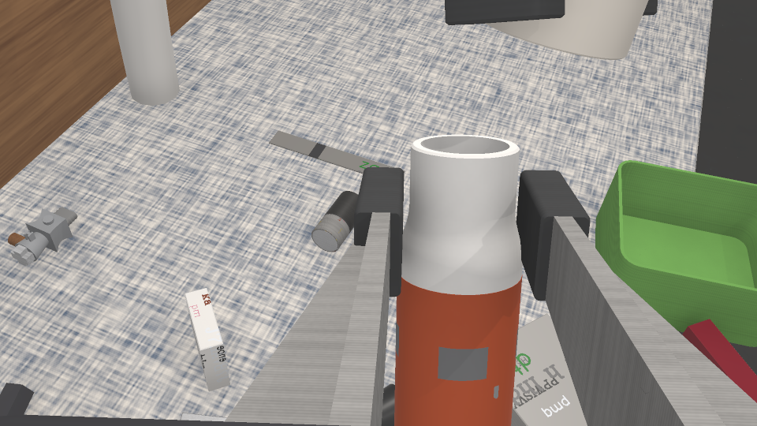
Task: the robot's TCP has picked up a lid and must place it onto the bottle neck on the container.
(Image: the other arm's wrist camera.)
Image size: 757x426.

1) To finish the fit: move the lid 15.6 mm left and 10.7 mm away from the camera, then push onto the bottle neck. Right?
No. Tilt the lid's tail end 14° left and 7° away from the camera, pivoting on its leading end. Then make that move, and push it straight on.
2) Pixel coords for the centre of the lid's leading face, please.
(550, 34)
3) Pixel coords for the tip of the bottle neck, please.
(464, 144)
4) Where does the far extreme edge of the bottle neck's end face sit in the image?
(467, 134)
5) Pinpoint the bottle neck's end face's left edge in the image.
(413, 142)
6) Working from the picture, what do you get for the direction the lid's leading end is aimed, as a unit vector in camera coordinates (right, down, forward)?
[-0.22, 0.87, 0.44]
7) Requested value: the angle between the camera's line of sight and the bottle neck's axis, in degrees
78
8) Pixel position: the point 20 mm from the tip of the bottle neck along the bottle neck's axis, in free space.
(469, 49)
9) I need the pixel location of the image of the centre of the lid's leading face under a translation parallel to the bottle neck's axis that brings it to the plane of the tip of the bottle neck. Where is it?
(540, 158)
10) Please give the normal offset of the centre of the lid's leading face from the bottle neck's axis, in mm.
18.9
